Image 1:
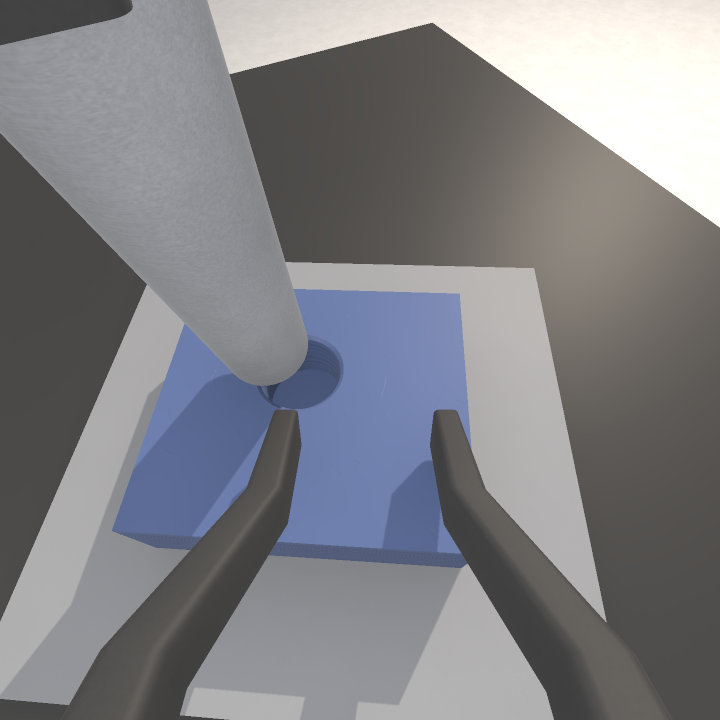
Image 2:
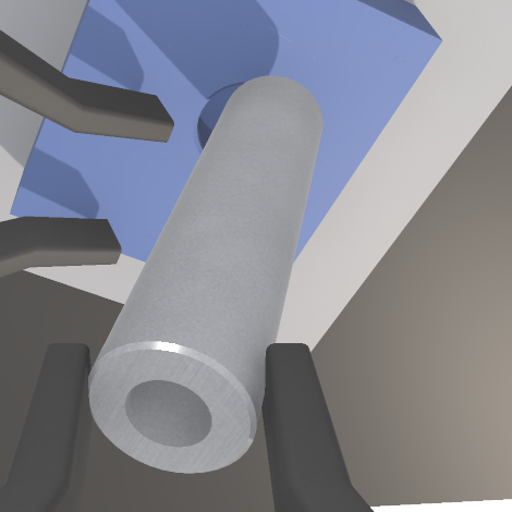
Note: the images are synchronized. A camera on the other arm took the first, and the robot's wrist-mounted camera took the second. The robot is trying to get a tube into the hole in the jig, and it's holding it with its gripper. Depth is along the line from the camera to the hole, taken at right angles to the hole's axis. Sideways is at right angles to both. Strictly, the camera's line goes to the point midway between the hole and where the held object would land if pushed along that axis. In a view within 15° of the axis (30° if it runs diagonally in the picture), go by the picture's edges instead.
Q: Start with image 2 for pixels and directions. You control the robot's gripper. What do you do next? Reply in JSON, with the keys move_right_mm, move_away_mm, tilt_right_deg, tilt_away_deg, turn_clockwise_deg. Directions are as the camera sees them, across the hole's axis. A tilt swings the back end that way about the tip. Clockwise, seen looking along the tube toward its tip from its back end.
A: {"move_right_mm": -8.9, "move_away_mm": 6.9, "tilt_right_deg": 13, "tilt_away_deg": 6, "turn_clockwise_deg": 0}
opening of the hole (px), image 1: (299, 370)
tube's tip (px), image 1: (266, 345)
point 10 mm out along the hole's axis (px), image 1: (295, 356)
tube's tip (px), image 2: (272, 123)
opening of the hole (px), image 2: (244, 130)
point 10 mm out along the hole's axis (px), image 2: (246, 145)
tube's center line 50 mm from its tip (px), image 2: (244, 201)
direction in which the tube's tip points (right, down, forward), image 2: [0.25, -0.53, 0.81]
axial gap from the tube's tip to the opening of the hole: 12.5 mm
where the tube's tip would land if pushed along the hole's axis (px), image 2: (268, 105)
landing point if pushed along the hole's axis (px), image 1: (273, 363)
